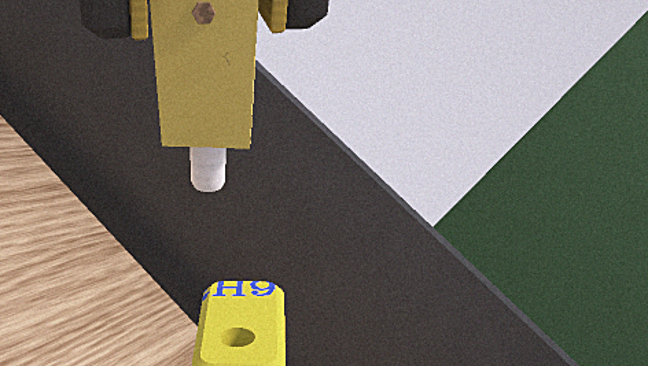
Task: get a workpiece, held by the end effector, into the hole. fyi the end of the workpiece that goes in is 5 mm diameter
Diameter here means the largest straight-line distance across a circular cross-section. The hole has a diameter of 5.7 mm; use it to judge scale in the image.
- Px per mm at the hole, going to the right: 6.3
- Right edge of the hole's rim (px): [255, 336]

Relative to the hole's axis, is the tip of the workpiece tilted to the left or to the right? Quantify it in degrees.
1 deg left
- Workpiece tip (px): [208, 185]

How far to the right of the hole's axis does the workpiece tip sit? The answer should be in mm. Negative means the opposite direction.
-3.8
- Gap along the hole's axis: 25.4 mm
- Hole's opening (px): [237, 337]
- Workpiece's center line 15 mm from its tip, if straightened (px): [204, 84]
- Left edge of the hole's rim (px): [219, 337]
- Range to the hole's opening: 12.1 cm

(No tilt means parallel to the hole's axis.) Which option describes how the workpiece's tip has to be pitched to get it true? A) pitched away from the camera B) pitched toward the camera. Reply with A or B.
B
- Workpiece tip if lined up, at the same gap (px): [234, 188]
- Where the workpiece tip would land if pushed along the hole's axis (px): [213, 333]

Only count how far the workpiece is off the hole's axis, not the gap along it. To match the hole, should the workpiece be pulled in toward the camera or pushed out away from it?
Pulled in

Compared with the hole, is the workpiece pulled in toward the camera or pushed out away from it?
Pushed out
